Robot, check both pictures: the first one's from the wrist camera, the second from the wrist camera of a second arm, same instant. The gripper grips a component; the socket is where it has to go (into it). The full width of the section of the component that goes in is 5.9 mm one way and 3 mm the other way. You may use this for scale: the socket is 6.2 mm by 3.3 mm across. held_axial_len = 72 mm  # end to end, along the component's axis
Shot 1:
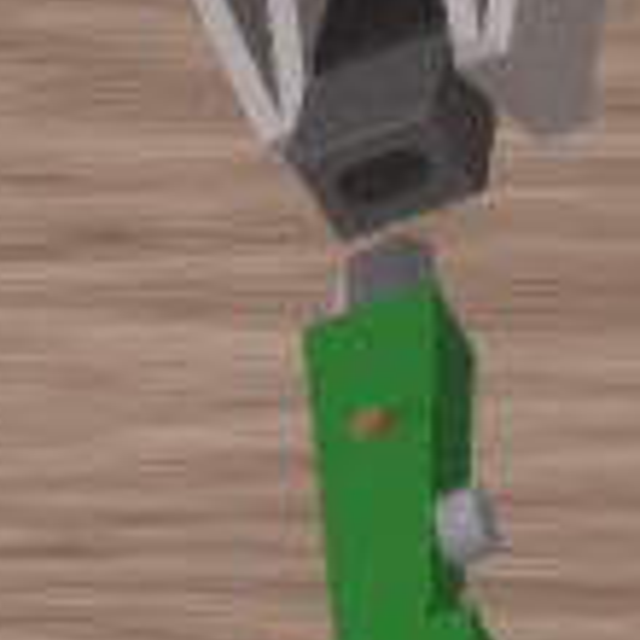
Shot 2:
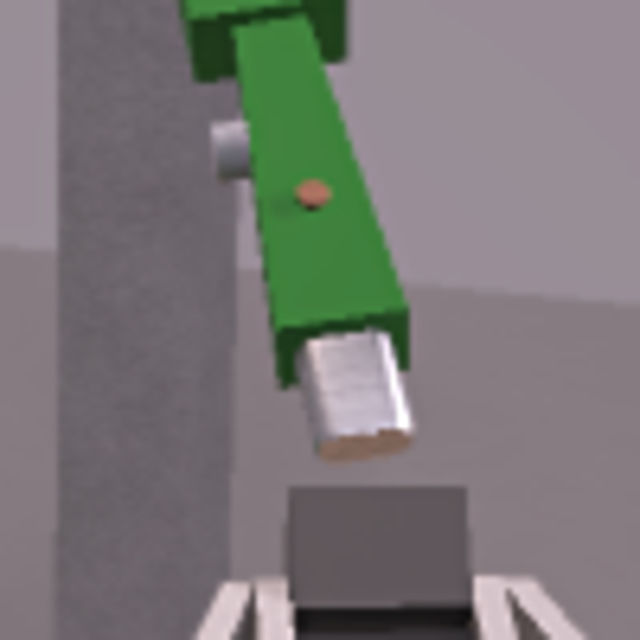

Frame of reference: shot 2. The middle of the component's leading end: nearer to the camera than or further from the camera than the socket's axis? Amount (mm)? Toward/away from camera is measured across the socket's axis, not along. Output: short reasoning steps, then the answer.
Shot 2: tip at (365, 446), socket at (373, 515)
Shot 1: tip at (387, 262), socket at (385, 179)
Let g be the gap along the axis, d the offset away from shot 2's camera, and s the offset to the right in shot 2
s ≈ -0.2 mm
In shot 2 it looks 4.0 mm out along the axis: 0.84 g - 0.54 d = 4.0
In shot 1 it looks 4.7 mm out along the axis: 0.62 g + 0.67 d + 0.41 s = 4.7
Solving: g = 5.9 mm, d = 1.7 mm
=> 1.7 mm further
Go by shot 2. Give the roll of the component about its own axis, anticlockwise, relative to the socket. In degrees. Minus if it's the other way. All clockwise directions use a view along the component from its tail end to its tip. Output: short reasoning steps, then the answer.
Across its tip, its midline runs from (316, 454) to (414, 438)
Matched to the socket, that would run from (316, 452) to (413, 440)
So it's rolled about 4° clockwise
=> -4
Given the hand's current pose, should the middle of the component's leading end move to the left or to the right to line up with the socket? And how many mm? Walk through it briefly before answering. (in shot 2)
Tip at (365, 446), socket at (373, 515)
Gap along the axis ≈ 5.9 mm
Pushed straight in, it lands at (369, 531)
Its miss has a component of 4.3 px to the left
Scale that way ≈ 17.52 px/mm
Offset = 4.3 / 17.52 = 0.2 mm
=> 0.2 mm right
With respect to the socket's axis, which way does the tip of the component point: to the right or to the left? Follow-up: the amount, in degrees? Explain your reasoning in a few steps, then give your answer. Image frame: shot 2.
Tip at (365, 446)
30 mm back along its center line: (277, 70)
If it were straight, that would be at (345, 56)
The difference has a component of 68.3 px to the left
At about 15.74 px/mm, that's 68.3 / 15.74 = 4.3 mm
Its tail end leans asin(4.3 / 30) = 8° that way, so its tip points to the right
=> 8° right
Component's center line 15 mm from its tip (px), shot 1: (391, 435)
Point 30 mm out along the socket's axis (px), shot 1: (309, 544)
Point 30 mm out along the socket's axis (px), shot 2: (352, 109)
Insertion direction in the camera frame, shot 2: [0.00, 0.85, -0.53]
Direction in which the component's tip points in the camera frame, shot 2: [0.14, 0.82, -0.55]
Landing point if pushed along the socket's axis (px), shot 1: (400, 199)
